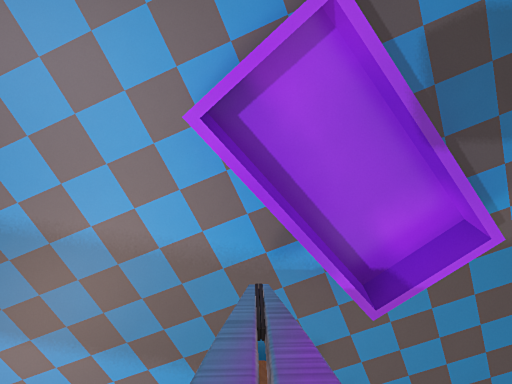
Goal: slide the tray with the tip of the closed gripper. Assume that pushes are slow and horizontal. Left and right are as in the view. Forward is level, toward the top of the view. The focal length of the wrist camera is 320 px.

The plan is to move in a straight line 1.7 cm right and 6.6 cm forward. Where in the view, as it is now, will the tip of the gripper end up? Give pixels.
(306, 139)

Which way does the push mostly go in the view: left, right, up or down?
up

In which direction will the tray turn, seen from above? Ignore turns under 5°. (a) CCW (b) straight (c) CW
c

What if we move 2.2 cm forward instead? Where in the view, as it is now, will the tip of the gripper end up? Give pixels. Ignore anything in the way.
(258, 246)

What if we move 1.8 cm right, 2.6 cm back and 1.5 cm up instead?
(302, 360)
